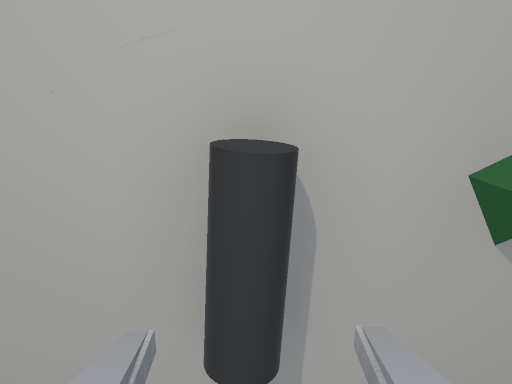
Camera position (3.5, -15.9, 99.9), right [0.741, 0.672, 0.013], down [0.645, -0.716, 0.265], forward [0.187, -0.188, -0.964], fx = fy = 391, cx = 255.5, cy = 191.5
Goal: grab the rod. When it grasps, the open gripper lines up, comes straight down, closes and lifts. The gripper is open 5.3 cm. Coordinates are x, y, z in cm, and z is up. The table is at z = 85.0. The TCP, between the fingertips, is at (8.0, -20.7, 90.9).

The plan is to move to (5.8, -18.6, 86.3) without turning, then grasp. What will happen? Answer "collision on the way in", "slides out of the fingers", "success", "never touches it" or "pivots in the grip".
success

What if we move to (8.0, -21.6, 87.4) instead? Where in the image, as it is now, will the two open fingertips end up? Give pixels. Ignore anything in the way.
(161, 296) and (310, 293)

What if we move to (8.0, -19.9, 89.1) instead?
(185, 286) and (357, 283)

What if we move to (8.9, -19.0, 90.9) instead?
(223, 320) and (424, 316)
